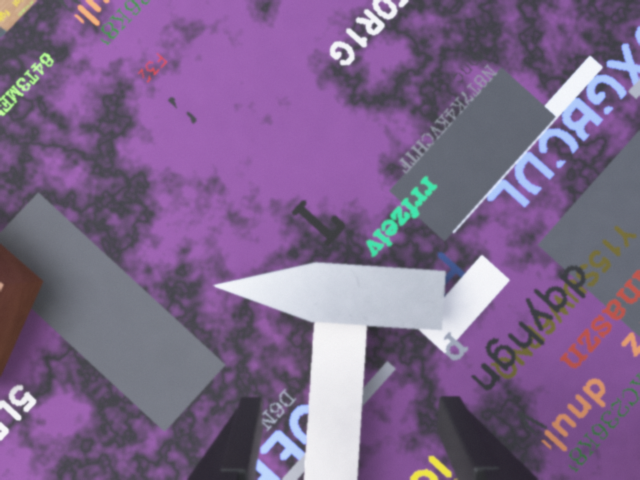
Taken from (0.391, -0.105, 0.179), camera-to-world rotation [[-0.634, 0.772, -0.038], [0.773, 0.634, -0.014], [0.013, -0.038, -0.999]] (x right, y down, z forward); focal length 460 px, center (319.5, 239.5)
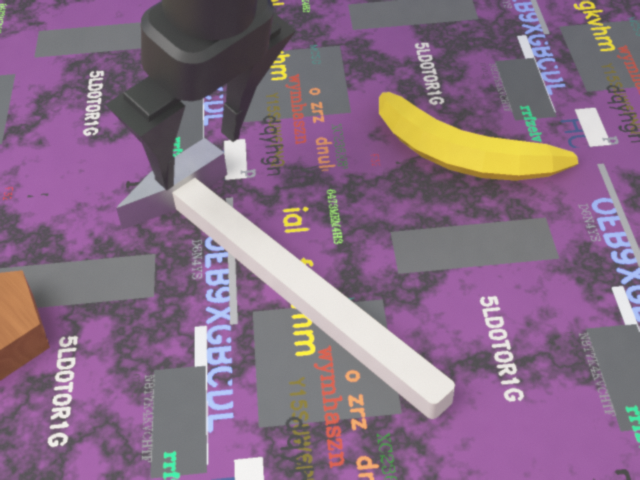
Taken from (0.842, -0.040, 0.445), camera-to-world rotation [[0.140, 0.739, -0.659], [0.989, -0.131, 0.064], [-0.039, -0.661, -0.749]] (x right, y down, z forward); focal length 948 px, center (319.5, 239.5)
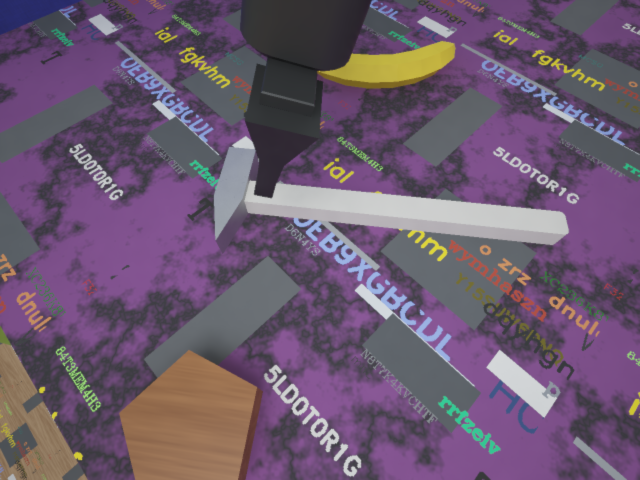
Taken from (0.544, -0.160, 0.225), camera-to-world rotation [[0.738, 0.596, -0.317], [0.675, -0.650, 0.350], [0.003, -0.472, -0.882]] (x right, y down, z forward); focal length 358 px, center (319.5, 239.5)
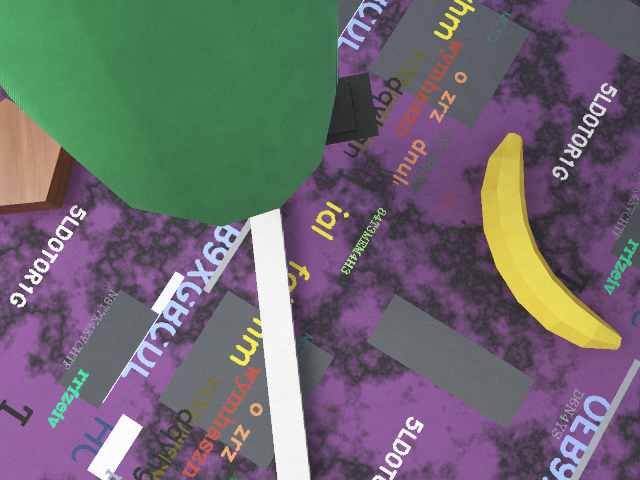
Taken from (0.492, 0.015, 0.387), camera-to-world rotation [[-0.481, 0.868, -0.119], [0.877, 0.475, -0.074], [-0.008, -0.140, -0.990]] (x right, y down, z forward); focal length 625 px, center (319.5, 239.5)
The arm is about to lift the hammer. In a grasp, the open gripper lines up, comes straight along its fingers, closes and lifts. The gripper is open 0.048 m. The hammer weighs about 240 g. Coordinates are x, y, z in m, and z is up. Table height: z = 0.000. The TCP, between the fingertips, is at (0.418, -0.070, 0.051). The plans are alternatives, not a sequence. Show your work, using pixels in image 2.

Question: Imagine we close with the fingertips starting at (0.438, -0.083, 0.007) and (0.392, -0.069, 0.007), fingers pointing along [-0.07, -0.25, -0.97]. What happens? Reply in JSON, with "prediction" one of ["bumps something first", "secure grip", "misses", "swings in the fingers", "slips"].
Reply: Open fingertips: (187, 234) and (205, 180)
Their height above the table: 0.007 m
Way in: a finger hits the hammer at (212, 161).
Answer: {"prediction": "bumps something first"}

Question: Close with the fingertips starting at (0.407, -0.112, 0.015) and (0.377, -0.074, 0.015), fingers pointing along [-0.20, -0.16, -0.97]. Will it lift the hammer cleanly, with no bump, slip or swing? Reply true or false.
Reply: Open fingertips: (138, 195) and (194, 156)
Their height above the table: 0.015 m
Way in: a finger hits the hammer at (206, 151).
Answer: false
